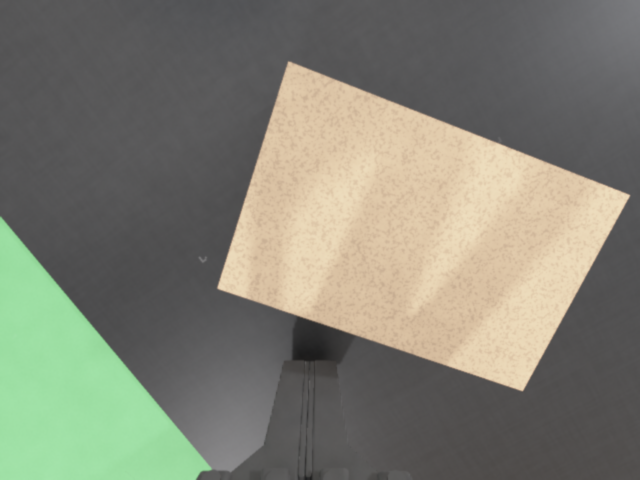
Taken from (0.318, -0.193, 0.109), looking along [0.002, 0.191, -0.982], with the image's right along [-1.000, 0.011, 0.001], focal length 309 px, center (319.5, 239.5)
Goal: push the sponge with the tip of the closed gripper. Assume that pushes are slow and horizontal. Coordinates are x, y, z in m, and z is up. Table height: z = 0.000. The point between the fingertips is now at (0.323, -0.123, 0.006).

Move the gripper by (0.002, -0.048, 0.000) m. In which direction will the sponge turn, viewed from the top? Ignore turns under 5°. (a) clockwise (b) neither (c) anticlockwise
a
